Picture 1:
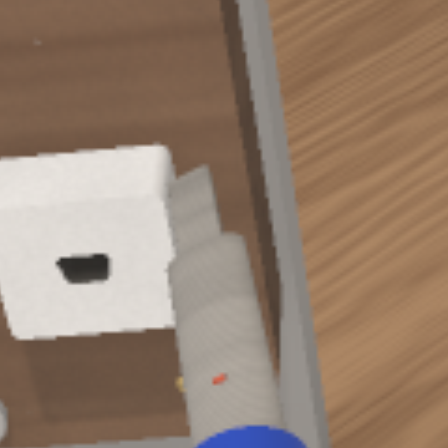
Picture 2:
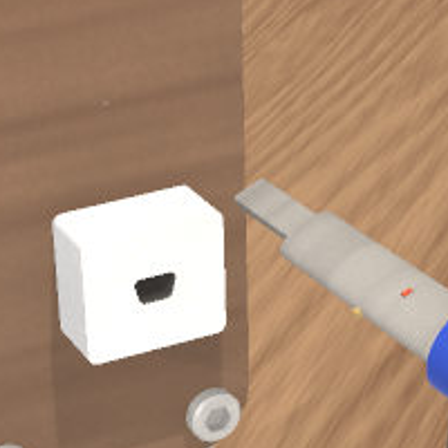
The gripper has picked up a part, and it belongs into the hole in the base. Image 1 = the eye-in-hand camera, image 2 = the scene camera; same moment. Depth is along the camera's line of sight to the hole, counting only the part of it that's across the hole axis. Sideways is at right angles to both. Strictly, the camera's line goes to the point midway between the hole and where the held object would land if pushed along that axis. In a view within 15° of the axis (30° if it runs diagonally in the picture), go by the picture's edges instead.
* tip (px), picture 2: (250, 194)
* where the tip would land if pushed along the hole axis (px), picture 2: (247, 192)
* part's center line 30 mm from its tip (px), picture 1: (234, 413)
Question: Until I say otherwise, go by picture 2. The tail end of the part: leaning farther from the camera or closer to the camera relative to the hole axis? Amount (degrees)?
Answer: farther, 10.2°
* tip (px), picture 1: (192, 182)
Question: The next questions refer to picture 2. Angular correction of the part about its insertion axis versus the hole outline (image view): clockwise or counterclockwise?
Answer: clockwise
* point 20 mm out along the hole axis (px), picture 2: (234, 364)
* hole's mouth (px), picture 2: (155, 288)
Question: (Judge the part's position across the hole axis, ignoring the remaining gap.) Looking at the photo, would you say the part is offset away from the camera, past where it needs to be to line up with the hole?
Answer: Yes
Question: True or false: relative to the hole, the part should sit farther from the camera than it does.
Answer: False
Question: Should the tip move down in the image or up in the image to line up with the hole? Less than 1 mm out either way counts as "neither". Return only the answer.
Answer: down
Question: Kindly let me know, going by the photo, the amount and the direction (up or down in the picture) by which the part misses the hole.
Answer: Up, 15.0 mm
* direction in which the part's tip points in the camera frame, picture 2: [-0.52, -0.49, 0.70]
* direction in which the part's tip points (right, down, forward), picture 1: [-0.15, -0.72, 0.68]
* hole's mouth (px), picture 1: (85, 269)
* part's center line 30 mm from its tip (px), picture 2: (424, 316)
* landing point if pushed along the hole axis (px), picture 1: (192, 177)
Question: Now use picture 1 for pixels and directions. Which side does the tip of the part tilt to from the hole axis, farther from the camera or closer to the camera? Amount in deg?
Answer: closer, 3.2°
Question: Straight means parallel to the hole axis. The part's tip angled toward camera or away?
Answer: toward
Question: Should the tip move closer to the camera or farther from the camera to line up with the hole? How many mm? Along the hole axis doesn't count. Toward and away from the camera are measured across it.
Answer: farther, 12.2 mm
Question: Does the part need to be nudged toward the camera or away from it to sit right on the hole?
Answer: Away from it
